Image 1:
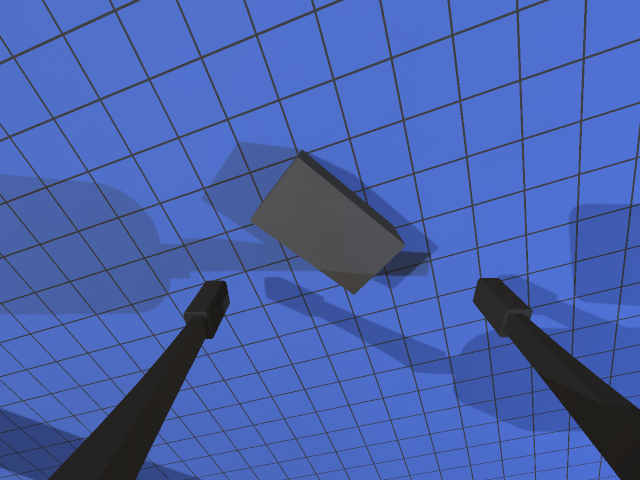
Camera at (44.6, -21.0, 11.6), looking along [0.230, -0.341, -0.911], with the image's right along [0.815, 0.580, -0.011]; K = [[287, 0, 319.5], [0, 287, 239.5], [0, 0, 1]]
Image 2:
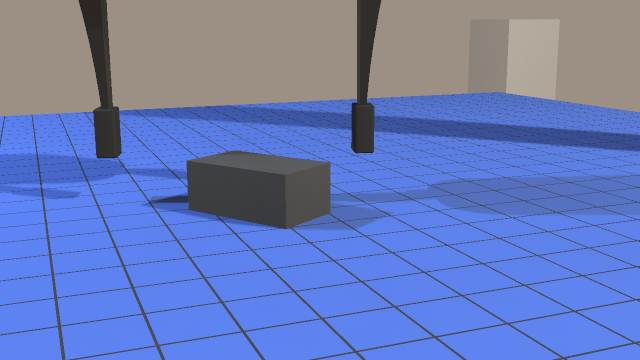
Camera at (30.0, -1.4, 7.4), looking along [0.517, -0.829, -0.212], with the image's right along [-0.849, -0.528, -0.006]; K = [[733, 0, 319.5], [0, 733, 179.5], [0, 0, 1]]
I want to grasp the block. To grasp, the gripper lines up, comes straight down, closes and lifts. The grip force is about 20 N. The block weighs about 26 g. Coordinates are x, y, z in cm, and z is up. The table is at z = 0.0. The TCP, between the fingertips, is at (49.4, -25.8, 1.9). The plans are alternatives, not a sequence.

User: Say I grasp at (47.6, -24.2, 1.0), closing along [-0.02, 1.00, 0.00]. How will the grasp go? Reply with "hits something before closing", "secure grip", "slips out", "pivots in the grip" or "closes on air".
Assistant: secure grip

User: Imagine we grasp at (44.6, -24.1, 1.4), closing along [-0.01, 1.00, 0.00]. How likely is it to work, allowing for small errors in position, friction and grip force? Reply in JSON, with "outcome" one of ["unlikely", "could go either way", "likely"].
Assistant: {"outcome": "likely"}

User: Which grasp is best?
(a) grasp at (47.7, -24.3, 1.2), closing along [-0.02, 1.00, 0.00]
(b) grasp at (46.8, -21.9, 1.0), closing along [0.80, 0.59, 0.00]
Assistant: (a)

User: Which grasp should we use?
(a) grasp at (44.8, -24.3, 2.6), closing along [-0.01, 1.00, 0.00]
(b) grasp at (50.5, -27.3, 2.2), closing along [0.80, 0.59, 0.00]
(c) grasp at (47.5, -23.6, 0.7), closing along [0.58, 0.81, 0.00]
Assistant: (c)

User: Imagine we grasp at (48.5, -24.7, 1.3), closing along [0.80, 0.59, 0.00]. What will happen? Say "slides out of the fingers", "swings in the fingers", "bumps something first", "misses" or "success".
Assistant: slides out of the fingers

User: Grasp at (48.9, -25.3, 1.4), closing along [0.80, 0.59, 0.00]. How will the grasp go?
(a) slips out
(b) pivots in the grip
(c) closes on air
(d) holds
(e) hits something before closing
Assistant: a

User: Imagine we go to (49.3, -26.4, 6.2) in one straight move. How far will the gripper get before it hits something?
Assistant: All the way

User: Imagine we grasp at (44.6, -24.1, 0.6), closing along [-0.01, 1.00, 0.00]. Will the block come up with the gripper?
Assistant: Yes.

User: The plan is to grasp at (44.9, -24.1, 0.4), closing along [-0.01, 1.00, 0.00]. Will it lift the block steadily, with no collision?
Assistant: Yes
